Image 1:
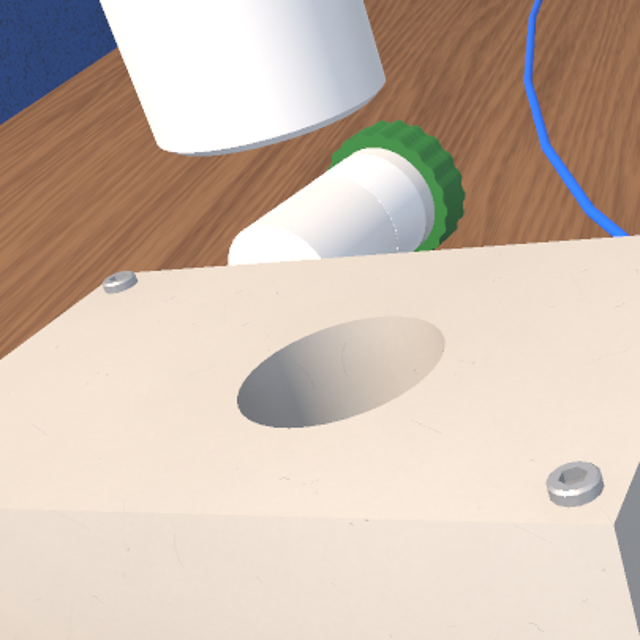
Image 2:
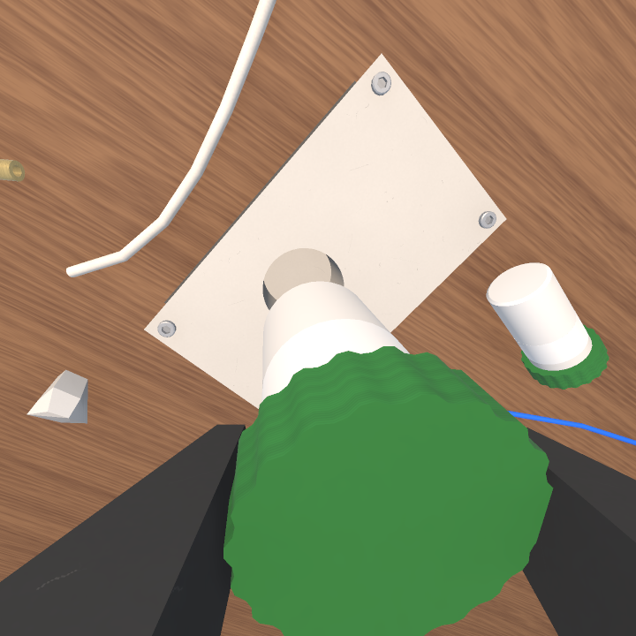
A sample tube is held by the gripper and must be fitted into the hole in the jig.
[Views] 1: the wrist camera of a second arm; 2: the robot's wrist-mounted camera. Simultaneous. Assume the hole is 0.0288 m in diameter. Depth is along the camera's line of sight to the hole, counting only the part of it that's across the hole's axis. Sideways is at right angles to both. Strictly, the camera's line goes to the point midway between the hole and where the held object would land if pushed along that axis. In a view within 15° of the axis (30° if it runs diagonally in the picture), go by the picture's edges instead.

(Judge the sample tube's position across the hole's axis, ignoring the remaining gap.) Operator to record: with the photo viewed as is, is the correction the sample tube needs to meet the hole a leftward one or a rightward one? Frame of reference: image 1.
Leftward
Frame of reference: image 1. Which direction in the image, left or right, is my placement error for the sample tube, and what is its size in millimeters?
Right, 2.5 mm
